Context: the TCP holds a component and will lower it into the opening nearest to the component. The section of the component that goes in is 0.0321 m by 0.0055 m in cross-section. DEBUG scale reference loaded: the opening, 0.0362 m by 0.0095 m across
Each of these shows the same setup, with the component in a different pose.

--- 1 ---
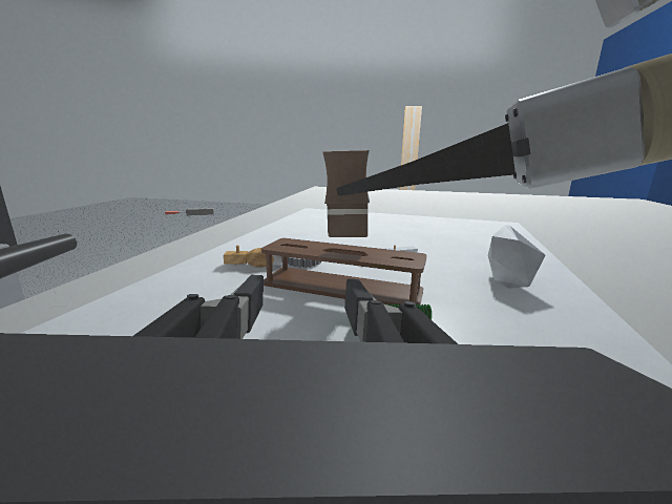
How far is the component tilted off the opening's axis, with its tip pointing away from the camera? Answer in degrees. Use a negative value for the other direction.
0
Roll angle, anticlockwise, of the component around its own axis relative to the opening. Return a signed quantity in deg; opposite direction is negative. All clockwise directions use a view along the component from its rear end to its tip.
14
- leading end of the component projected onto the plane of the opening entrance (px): (347, 249)
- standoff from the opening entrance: 11.3 mm

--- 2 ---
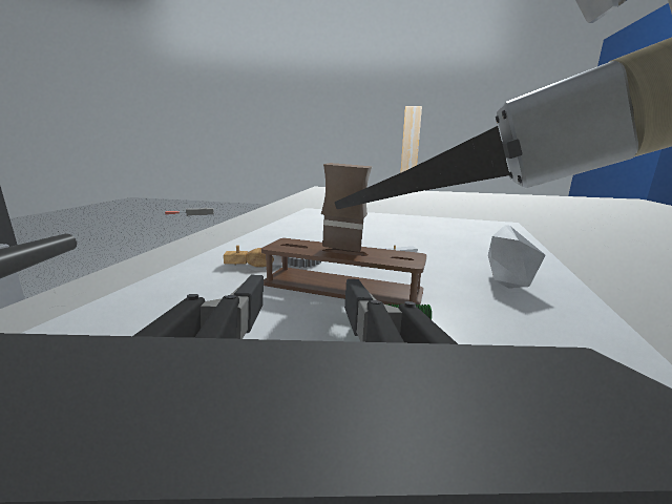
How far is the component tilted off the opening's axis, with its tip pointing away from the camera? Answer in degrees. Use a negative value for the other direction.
1
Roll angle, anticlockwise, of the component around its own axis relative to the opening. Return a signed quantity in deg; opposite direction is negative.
5
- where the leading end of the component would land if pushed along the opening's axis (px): (341, 249)
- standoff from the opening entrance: 1.0 mm

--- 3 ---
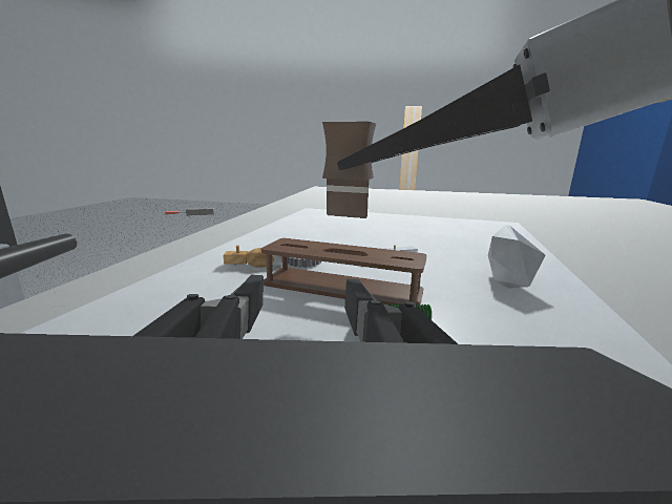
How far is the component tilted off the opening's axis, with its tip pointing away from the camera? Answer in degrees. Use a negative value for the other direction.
0
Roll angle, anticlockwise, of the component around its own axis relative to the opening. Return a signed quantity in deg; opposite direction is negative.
0
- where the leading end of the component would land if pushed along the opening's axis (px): (346, 254)
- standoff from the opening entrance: 29.9 mm

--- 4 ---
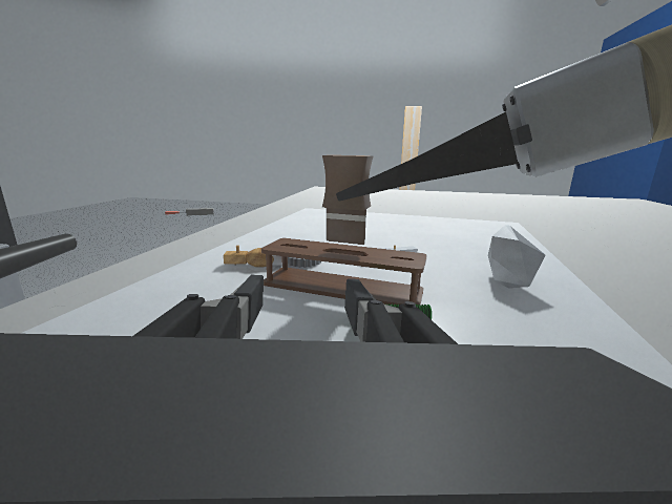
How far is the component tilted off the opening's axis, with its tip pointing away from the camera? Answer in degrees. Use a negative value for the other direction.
0
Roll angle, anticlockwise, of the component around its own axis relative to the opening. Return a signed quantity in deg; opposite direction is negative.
0
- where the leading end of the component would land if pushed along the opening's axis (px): (345, 251)
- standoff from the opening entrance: 8.0 mm

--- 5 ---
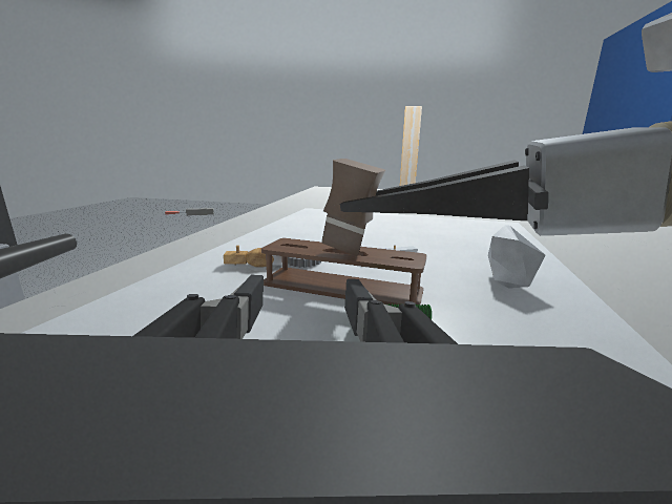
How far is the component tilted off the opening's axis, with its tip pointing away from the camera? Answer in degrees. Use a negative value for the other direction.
7
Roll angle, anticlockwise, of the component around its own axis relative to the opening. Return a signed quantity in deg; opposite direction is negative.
-5
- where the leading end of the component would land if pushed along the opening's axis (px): (340, 253)
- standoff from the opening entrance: 3.6 mm

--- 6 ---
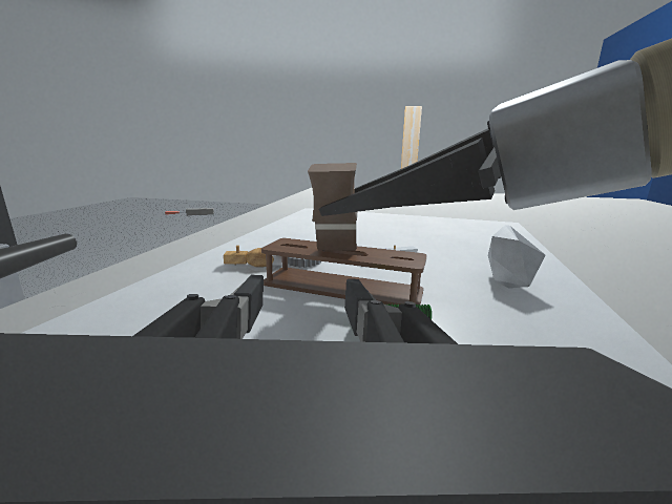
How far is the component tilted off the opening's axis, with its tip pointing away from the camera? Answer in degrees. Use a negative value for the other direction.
11
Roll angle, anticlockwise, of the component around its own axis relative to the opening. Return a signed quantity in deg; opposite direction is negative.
14
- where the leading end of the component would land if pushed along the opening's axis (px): (337, 250)
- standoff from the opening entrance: 1.3 mm
